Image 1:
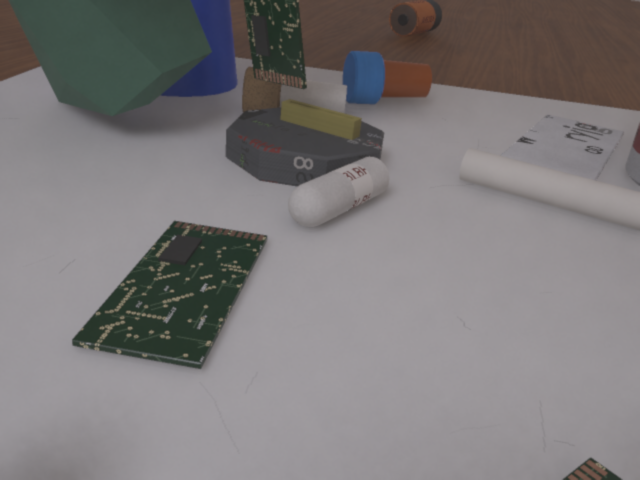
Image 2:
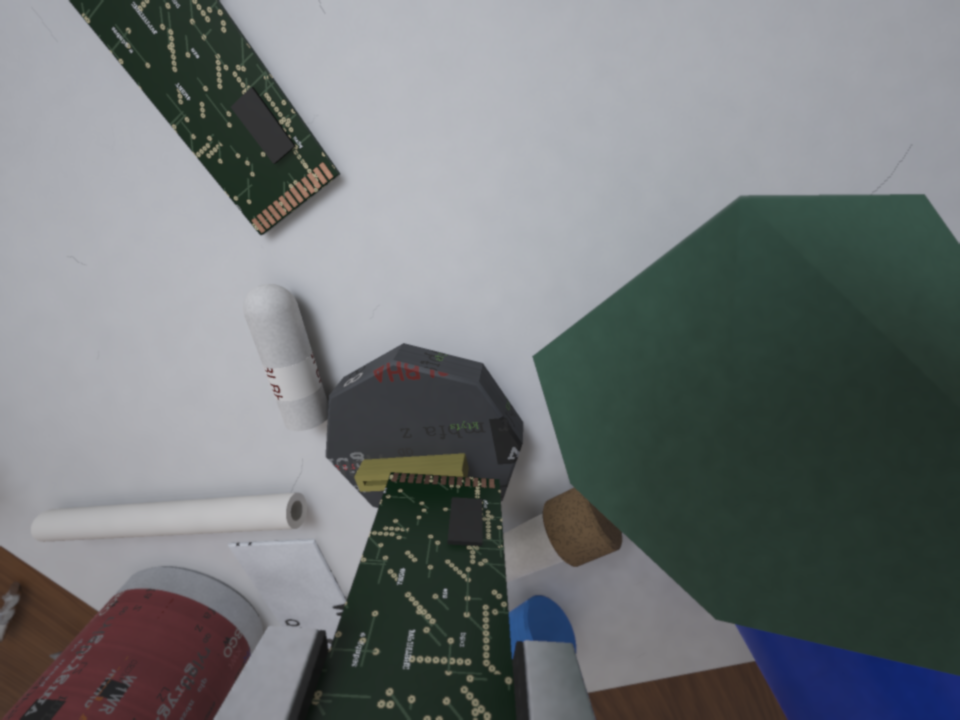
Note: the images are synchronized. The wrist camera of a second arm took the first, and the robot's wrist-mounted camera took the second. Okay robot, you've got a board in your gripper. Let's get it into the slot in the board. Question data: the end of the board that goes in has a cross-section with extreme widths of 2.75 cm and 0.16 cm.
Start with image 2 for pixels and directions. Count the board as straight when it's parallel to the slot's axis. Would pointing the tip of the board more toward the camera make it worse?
No

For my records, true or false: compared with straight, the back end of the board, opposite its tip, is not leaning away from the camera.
True

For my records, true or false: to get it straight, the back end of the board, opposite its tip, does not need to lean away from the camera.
False

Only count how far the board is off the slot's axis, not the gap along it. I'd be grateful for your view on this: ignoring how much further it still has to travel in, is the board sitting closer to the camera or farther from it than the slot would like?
closer

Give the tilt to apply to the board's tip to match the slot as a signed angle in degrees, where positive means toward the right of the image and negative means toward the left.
+3°

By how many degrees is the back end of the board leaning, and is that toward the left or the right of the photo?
3°, toward the right.

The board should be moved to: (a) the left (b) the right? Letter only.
a

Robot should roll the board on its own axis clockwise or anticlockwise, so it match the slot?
anticlockwise

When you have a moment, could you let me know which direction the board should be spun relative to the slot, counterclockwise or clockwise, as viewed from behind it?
Counterclockwise

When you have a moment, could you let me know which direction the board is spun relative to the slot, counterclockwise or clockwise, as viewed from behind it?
Clockwise
